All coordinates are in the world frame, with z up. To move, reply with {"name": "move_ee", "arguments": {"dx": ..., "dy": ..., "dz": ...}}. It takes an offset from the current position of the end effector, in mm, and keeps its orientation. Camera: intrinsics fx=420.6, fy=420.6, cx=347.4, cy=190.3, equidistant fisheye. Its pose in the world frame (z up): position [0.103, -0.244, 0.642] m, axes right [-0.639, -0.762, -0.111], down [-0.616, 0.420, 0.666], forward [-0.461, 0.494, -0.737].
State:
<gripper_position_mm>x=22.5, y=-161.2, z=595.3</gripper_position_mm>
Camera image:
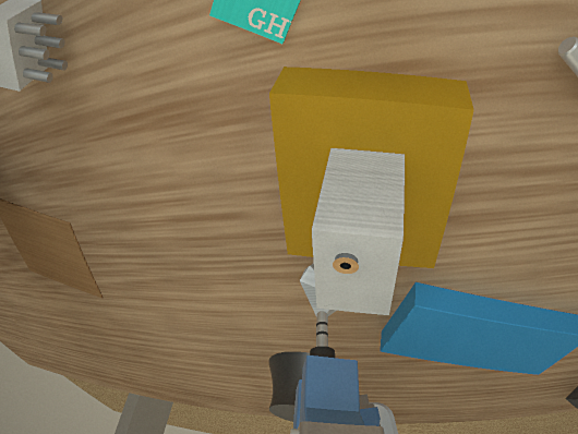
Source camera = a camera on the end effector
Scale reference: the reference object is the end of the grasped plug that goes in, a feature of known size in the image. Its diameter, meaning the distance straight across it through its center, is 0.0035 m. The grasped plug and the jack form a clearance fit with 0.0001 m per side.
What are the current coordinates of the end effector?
x=22.5, y=-161.2, z=595.3
